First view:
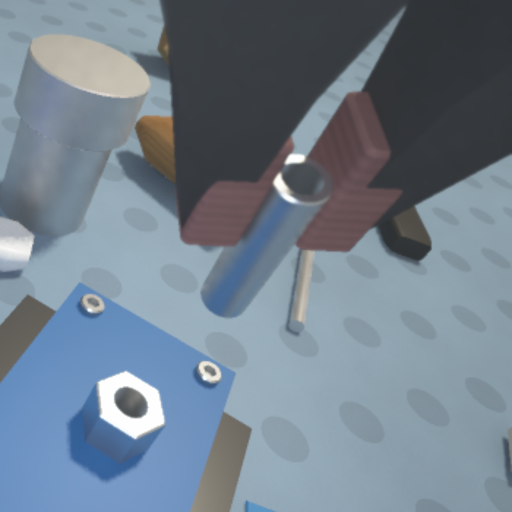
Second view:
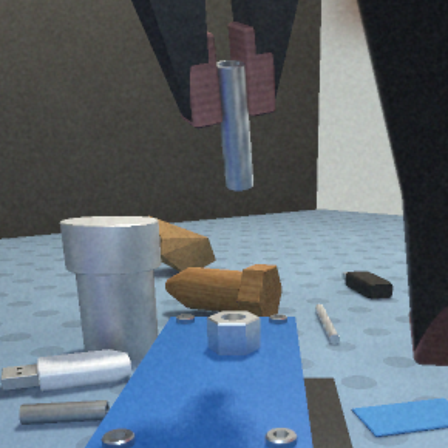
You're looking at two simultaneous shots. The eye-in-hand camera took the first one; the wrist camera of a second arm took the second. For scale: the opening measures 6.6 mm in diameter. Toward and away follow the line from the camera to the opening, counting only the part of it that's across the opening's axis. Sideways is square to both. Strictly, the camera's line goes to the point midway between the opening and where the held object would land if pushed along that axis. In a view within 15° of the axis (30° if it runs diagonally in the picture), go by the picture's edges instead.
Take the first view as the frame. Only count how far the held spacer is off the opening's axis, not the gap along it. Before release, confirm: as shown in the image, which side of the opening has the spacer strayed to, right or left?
Right
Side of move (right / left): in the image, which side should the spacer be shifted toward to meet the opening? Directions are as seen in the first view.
Left
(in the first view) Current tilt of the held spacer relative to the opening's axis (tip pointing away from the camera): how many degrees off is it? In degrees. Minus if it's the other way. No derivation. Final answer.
+21
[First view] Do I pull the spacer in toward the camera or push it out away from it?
Push it out away from the camera, 4.4 mm.
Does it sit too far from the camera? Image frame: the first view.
No.
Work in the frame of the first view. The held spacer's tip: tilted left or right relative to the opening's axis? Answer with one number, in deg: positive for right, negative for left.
+1
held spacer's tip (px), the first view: (224, 296)
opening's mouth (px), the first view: (131, 402)
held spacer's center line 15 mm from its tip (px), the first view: (264, 235)
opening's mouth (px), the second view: (233, 316)
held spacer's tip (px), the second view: (239, 184)
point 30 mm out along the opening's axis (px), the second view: (230, 196)
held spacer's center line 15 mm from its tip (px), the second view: (233, 117)
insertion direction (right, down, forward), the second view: [-0.01, 0.94, 0.33]
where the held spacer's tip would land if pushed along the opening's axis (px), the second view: (242, 321)
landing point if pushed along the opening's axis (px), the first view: (135, 429)
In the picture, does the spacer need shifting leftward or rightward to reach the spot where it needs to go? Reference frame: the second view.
It needs shifting leftward.
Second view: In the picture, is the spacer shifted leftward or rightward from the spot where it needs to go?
It's shifted rightward.
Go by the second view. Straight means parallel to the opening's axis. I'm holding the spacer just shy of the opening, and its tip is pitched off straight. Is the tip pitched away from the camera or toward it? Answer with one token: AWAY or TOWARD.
AWAY
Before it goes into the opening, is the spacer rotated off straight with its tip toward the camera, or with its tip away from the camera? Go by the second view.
It's rotated with its tip away from the camera.
